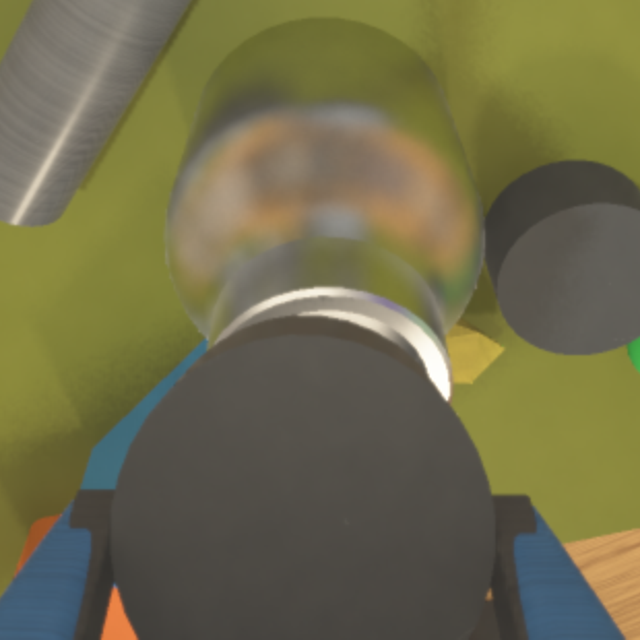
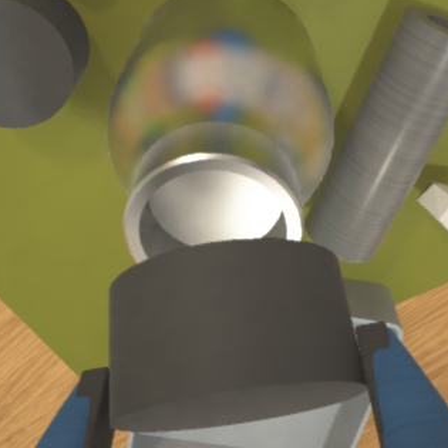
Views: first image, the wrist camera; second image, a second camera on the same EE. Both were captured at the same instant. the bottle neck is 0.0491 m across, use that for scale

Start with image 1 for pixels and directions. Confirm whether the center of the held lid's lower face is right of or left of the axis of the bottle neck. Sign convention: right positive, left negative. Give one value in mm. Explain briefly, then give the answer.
Leading end at (305, 474), bottle neck at (327, 395)
Gap along the axis ≈ 19.5 mm
Pushed straight on, it lands at (306, 395)
Its miss has a component of 20.5 px left
Scale that way ≈ 5.16 px/mm
Offset = 20.5 / 5.16 = 4.0 mm
=> -4.0

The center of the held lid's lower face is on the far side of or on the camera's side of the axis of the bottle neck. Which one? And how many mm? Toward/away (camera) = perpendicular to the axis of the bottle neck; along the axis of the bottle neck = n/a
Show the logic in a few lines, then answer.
Image 1: leading end at (305, 474), bottle neck at (327, 395)
Image 2: leading end at (225, 281), bottle neck at (213, 233)
Let g be the gap along the axis, d the offset away from image 1's camera, and s the offset to the right in image 1
s ≈ -4.0 mm
In image 1 it looks 13.1 mm out along the axis: 0.67 g + 0.74 d + 0.01 s = 13.1
In image 2 it looks 11.0 mm out along the axis: 0.62 g - 0.75 d + 0.25 s = 11.0
Solving: g = 19.5 mm, d = 0.1 mm
=> 0.1 mm to the far side

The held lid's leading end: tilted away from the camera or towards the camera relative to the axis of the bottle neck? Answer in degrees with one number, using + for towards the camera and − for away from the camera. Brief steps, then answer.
If it were straight, the held lid would be seen about 47° from end-on
It's seen about 16° from end-on
Its rear end leans 47 - 16 = 31° towards the camera, so its leading end points away from the camera
=> -31
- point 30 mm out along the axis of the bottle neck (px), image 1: (329, 524)
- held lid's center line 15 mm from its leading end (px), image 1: (304, 502)
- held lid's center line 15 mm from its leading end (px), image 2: (233, 347)
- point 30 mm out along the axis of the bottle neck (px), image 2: (207, 318)
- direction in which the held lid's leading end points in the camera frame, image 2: [-0.13, -0.82, 0.55]
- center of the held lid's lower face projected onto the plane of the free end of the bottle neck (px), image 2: (227, 230)
